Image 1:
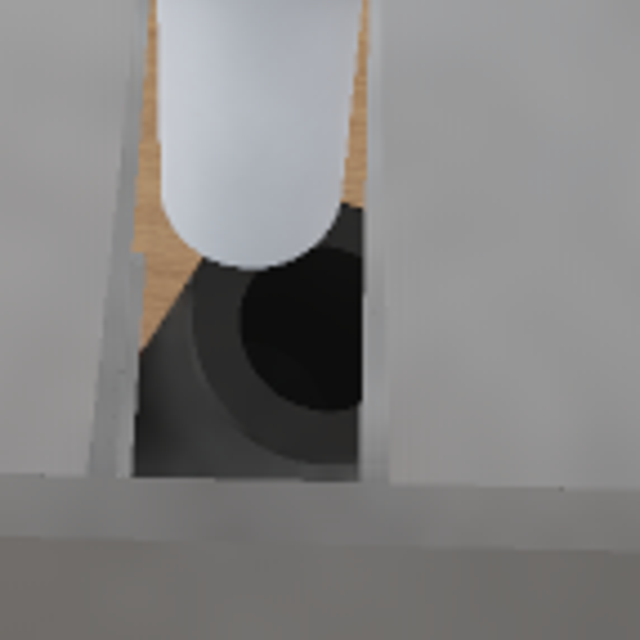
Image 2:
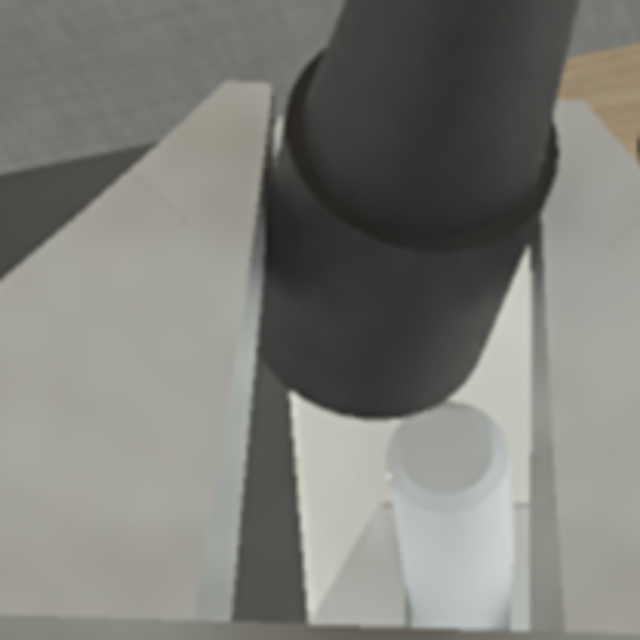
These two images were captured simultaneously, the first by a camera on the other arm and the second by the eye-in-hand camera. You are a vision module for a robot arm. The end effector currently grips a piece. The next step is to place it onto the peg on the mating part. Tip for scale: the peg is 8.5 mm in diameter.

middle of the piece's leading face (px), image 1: (323, 327)
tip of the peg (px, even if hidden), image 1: (251, 193)
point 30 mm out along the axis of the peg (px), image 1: (241, 424)
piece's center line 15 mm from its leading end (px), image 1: (256, 410)
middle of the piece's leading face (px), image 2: (368, 315)
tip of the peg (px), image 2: (446, 451)
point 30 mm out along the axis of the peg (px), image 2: (426, 239)
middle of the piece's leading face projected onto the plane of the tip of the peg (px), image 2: (387, 436)
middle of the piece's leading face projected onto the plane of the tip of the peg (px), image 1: (339, 176)

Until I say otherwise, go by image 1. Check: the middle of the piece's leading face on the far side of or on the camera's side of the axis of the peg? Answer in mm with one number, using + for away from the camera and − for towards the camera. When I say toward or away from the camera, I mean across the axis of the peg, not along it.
1.2

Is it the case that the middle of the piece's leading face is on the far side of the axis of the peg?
yes

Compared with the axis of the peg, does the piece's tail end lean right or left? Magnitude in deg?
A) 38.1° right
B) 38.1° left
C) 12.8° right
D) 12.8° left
D

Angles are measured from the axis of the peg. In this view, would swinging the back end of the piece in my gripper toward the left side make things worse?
Yes

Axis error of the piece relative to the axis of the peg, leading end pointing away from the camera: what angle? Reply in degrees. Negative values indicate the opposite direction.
-3.1

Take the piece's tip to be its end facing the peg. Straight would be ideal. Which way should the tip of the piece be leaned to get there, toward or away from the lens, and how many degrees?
Away from the lens, 3.1°
